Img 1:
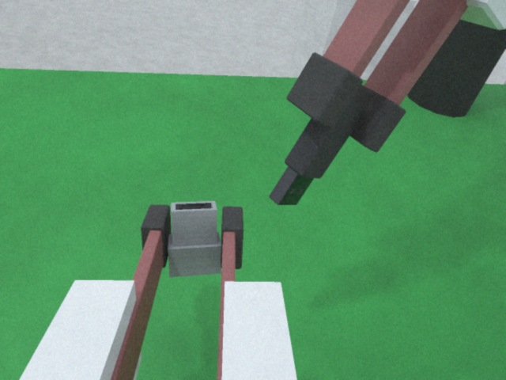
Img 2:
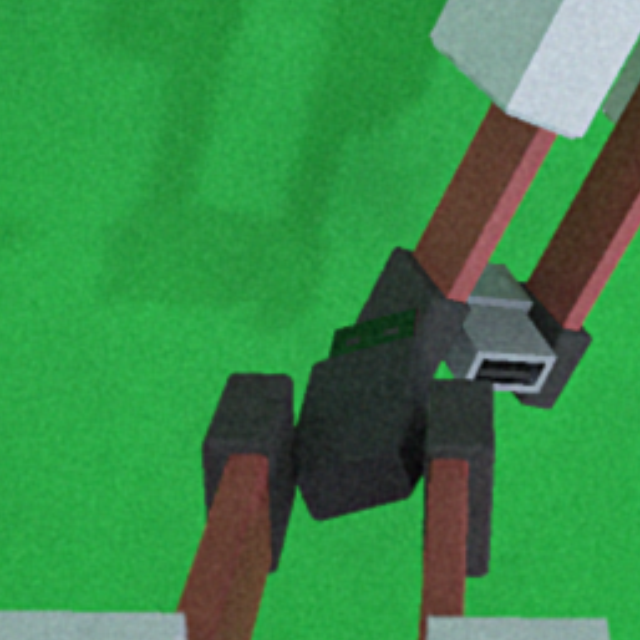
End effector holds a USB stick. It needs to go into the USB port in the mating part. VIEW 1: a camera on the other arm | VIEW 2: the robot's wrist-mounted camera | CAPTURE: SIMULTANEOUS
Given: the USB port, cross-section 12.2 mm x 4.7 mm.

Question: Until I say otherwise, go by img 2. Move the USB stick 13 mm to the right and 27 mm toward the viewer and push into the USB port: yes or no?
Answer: No. That move goes the wrong way. Tilt the USB stick's rear end 15° to the right and 23° away from the viewer, pivoting on its tip. Twist it 38° clockwise, as seen from its rear end. Move the USB stick 13 mm to the right and 27 mm away from the viewer. Then push it straight in.
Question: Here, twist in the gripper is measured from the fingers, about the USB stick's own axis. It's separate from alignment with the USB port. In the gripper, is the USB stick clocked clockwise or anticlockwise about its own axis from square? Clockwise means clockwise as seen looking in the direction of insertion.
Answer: Anticlockwise
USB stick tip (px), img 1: x=282, y=201
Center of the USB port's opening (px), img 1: x=193, y=206
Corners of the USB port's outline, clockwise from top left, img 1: x=175, y=204, x=211, y=202, x=212, y=208, x=175, y=209
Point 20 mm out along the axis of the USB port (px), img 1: x=192, y=148
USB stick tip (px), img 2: x=381, y=331
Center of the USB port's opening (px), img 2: x=509, y=372
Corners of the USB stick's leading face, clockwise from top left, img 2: x=333, y=328, x=417, y=306, x=427, y=334, x=344, y=356
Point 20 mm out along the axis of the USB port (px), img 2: x=566, y=458
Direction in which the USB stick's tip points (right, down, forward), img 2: [-0.06, -0.42, 0.91]
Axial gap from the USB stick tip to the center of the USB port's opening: 5 mm
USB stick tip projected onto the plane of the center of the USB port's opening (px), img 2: x=369, y=312
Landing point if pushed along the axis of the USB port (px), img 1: x=281, y=214
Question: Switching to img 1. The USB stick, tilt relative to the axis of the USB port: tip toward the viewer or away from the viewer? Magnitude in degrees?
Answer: 0°
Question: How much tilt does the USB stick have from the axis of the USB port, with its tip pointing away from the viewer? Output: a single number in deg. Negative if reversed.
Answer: 0
